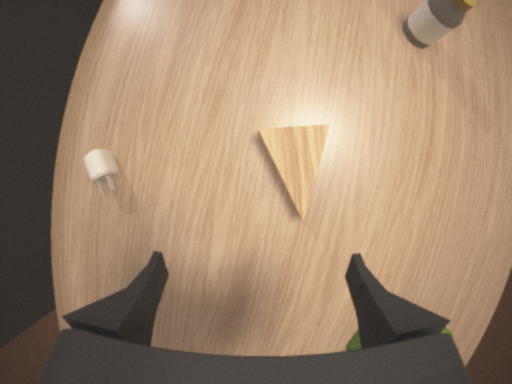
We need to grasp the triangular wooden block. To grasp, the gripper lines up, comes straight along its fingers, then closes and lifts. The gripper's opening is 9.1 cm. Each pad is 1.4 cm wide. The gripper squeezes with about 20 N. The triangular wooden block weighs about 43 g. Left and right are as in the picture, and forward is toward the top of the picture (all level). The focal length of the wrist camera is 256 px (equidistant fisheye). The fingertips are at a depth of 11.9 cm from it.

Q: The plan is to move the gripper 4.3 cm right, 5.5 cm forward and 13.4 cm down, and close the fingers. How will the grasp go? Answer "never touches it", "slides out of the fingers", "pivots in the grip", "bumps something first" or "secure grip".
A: secure grip
